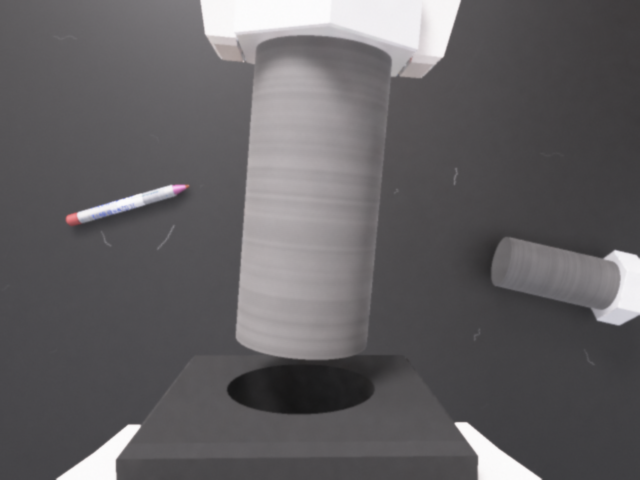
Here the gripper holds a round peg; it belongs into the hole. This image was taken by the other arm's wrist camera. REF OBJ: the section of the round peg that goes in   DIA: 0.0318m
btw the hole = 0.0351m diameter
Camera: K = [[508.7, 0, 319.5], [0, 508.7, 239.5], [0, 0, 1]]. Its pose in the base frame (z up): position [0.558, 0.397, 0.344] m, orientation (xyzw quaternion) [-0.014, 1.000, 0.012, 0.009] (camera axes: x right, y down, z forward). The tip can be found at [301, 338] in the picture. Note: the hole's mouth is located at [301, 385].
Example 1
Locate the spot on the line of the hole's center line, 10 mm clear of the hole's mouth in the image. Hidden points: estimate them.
[301, 344]

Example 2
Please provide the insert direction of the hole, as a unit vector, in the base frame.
[-0.02, 1.00, -0.03]

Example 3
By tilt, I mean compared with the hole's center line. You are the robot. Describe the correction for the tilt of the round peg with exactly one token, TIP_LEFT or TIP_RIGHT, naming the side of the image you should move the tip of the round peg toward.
TIP_RIGHT

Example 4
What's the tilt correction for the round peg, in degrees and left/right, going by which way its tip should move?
4.1° right

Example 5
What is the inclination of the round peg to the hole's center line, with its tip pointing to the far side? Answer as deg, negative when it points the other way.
1.9

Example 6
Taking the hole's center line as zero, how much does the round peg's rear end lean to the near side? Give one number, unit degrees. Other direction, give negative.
1.9

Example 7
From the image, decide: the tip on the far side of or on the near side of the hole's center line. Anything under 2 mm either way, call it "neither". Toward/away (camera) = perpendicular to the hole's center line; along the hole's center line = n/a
Far side

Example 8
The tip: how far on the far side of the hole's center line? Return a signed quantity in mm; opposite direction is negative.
3.2

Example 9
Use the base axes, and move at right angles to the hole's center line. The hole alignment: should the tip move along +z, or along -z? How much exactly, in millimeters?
+z, 3.2 mm

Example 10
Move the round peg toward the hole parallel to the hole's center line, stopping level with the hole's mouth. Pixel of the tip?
[301, 381]

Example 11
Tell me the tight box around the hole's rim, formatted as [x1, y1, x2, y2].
[226, 364, 374, 414]

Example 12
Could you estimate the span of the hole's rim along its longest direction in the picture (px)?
148 px

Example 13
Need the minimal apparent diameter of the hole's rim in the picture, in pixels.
50 px

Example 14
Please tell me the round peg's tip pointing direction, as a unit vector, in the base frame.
[0.05, 1.00, -0.05]

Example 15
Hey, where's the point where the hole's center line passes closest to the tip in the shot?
[301, 341]
